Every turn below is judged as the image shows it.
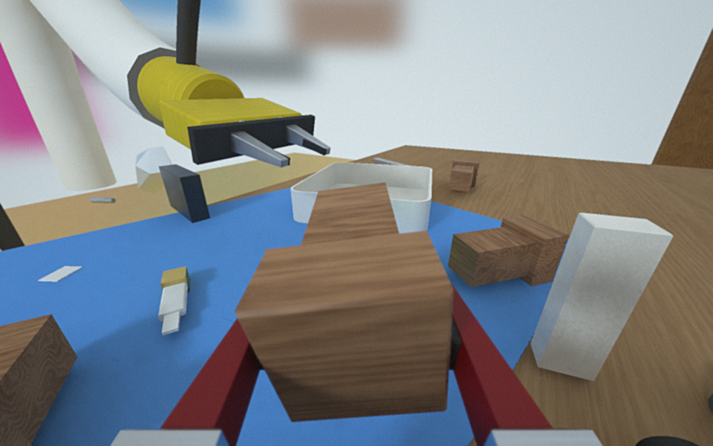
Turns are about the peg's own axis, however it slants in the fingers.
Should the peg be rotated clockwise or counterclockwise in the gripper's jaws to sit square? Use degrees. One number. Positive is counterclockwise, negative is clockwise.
-8
